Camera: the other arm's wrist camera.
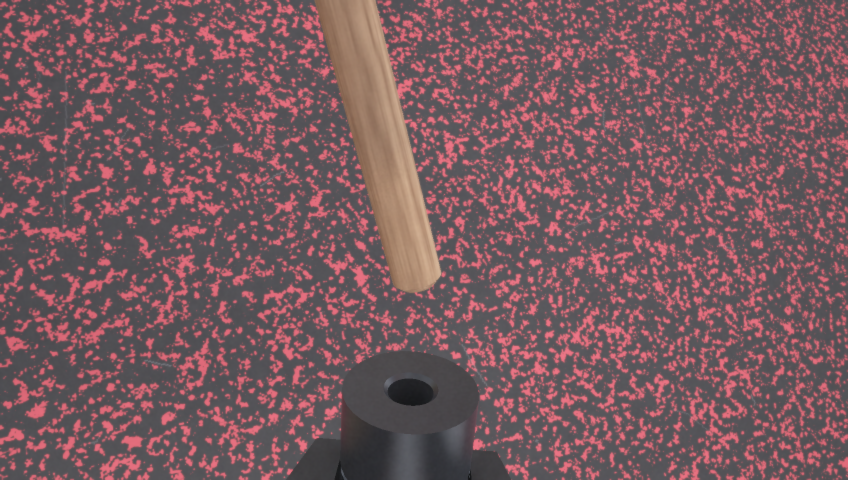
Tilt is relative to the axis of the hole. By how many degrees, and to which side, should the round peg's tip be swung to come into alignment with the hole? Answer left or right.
17.0 degrees, left
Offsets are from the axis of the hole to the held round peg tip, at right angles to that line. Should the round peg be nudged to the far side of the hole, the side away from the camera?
Yes
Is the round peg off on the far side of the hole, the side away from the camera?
No
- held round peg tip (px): [418, 284]
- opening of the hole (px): [410, 388]
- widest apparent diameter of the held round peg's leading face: 34 px
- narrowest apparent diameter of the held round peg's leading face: 15 px
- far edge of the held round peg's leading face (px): [419, 276]
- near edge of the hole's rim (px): [409, 402]
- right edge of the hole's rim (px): [434, 390]
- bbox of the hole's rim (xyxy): [387, 375, 433, 402]
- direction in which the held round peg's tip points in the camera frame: [0.22, 0.90, 0.37]
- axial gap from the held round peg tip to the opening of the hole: 21 mm
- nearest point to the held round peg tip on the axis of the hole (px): [419, 277]
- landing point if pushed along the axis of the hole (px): [410, 397]
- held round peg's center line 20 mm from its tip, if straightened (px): [428, 155]
